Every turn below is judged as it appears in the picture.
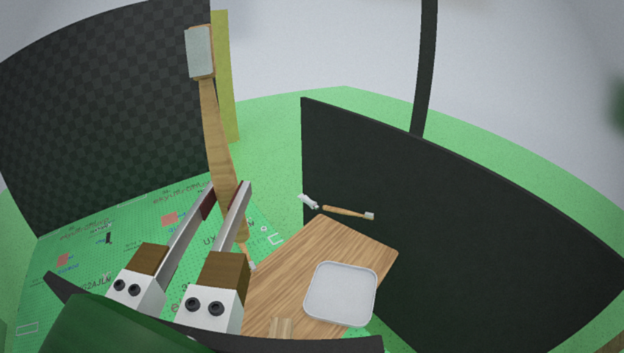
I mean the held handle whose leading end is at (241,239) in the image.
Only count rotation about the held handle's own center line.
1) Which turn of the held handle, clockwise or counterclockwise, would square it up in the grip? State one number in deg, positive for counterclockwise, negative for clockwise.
-13
